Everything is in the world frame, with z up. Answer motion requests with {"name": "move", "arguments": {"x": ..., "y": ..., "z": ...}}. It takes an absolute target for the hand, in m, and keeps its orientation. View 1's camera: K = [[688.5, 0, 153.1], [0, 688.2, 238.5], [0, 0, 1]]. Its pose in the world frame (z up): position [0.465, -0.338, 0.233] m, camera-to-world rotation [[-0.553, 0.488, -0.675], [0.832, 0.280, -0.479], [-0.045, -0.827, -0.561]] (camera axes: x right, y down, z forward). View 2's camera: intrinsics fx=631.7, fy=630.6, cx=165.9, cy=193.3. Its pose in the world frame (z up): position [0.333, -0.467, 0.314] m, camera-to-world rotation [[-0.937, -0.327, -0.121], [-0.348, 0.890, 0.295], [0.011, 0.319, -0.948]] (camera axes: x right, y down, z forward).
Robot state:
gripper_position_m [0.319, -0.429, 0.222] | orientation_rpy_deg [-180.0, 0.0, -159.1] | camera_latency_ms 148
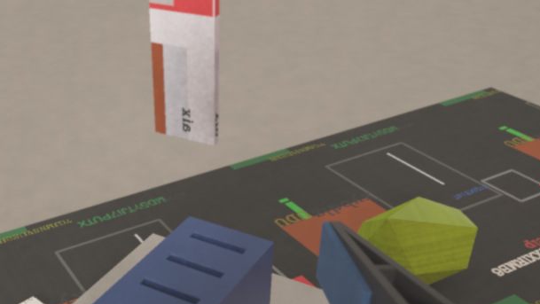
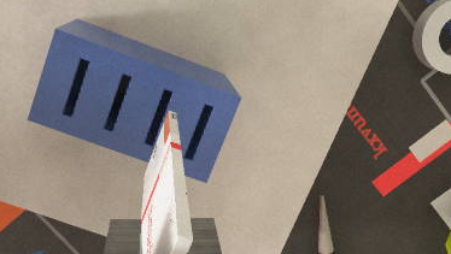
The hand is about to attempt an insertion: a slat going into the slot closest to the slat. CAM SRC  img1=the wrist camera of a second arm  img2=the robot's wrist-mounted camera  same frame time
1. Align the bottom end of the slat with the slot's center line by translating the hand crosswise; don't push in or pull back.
{"name": "move", "arguments": {"x": 0.319, "y": -0.427, "z": 0.222}}

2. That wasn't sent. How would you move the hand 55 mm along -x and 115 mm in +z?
{"name": "move", "arguments": {"x": 0.264, "y": -0.429, "z": 0.337}}
